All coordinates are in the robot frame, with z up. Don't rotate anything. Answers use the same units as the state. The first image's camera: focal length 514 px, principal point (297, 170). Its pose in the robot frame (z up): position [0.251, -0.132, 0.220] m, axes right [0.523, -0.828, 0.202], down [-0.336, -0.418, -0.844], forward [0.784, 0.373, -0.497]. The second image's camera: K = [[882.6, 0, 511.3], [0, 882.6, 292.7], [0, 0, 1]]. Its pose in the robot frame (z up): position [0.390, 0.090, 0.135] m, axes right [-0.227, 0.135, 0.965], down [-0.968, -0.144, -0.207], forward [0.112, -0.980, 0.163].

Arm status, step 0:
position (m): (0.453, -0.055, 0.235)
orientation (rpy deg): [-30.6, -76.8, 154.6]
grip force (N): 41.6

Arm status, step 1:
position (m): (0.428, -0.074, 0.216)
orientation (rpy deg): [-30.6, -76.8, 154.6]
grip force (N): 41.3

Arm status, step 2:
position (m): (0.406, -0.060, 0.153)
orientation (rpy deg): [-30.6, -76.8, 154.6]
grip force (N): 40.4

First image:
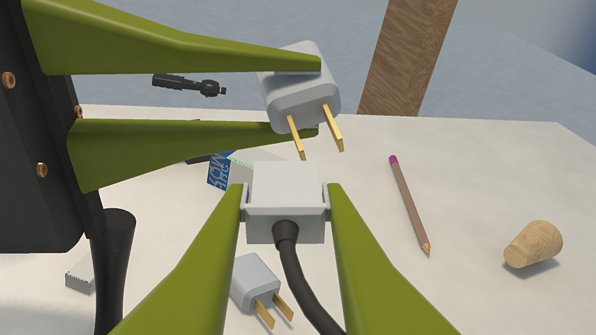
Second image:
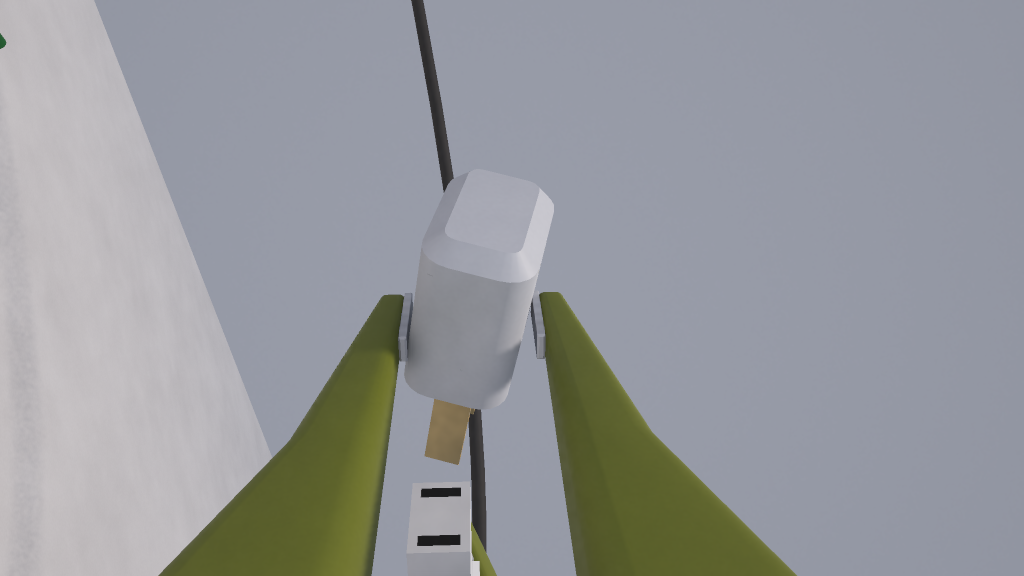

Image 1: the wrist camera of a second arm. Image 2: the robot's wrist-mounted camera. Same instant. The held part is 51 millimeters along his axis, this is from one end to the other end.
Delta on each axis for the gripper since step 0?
(-0.047, -0.005, -0.082)
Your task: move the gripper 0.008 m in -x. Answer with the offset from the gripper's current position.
(-0.008, 0.000, 0.000)
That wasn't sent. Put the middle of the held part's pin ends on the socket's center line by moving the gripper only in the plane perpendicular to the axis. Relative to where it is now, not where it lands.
(-0.006, 0.009, -0.004)
